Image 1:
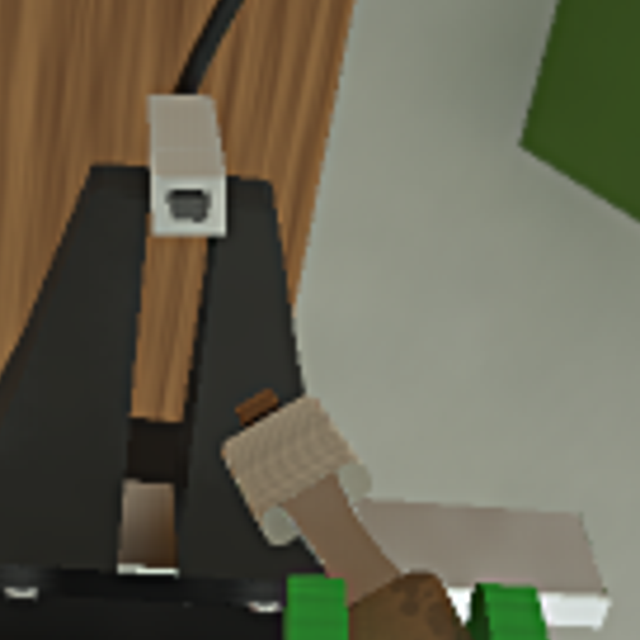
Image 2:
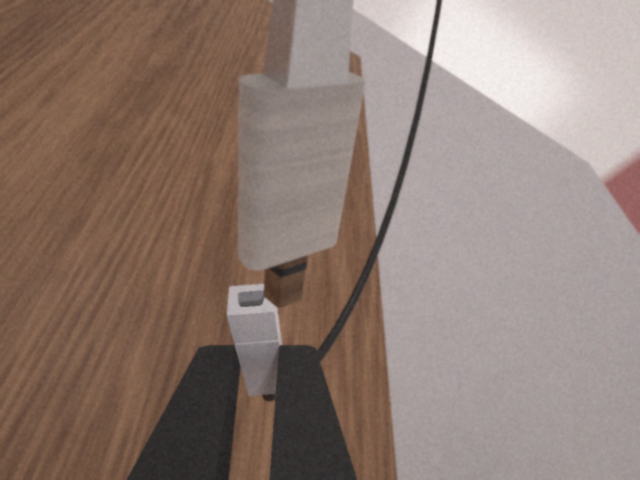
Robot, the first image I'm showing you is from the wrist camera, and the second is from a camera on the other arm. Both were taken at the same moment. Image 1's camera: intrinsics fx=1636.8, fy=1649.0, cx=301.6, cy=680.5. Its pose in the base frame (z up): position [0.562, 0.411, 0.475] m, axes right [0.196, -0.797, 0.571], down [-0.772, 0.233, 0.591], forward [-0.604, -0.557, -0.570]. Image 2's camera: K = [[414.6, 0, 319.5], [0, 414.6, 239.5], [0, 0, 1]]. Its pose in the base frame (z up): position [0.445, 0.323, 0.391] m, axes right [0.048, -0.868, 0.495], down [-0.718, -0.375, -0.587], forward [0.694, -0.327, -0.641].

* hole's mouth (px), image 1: [189, 206]
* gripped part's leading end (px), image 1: [257, 408]
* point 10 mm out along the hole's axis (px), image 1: [193, 239]
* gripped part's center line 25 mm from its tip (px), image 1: [314, 499]
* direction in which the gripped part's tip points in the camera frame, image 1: [-0.24, -0.49, 0.84]
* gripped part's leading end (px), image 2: [284, 296]
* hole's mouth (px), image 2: [251, 298]
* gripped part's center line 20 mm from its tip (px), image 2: [299, 144]
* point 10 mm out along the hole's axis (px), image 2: [243, 260]
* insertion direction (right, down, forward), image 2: [0.01, 0.73, 0.69]
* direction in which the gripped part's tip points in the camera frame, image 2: [-0.12, 0.80, 0.59]
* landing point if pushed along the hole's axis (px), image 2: [293, 374]
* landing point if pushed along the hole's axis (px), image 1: [245, 335]
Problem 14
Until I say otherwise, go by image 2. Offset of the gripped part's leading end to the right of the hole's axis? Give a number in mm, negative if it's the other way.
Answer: 4.8
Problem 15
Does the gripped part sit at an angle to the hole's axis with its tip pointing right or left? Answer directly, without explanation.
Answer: left
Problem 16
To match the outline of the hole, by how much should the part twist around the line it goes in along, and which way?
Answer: Clockwise, 29°.
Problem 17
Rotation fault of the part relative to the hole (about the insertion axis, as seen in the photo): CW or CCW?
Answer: CCW
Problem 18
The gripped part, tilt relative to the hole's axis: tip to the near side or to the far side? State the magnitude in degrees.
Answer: 5° to the near side
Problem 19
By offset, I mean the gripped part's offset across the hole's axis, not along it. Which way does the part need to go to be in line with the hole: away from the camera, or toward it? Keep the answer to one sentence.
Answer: It needs to go away from the camera.
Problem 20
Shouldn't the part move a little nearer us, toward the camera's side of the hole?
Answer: No
